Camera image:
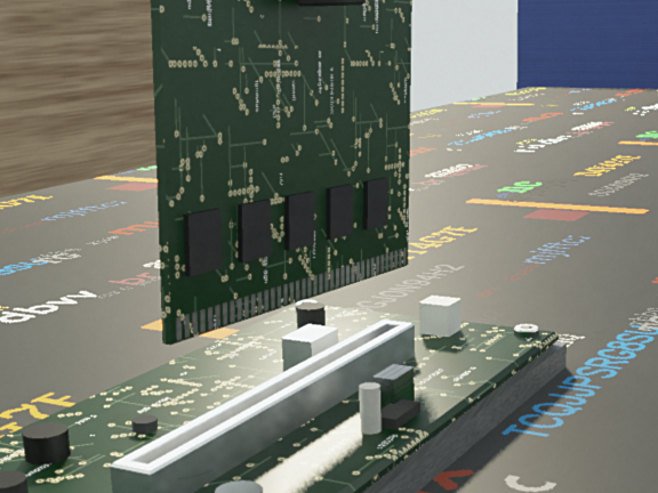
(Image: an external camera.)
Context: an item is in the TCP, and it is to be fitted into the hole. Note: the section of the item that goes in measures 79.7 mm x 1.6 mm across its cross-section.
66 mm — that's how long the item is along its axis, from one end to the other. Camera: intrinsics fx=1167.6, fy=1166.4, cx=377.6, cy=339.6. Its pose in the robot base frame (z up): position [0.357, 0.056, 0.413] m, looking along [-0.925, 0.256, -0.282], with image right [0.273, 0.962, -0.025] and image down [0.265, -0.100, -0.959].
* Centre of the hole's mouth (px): (287, 381)
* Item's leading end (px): (305, 298)
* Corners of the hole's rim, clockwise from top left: (133, 459), (385, 323), (398, 325), (149, 462)
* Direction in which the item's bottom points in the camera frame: [-0.01, 0.97, 0.24]
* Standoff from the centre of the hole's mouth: 13 mm
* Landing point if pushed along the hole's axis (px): (308, 365)
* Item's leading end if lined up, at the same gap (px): (284, 311)
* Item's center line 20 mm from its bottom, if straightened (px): (300, 187)
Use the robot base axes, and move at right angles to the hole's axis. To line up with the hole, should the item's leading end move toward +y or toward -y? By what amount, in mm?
5 mm -y
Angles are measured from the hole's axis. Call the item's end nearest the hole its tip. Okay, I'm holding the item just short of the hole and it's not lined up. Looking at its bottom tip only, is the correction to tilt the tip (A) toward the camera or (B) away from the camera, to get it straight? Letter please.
B
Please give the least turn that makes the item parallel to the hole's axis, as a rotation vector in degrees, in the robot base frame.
[3, 2, 0]
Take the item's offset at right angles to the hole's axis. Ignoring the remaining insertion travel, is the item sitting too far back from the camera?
Yes.
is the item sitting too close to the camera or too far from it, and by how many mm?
too far from the camera, 9 mm
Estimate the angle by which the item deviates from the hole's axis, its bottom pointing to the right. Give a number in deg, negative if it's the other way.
-2
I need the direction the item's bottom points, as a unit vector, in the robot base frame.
[0.04, -0.05, -1.00]
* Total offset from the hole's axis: 9 mm
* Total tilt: 3 degrees
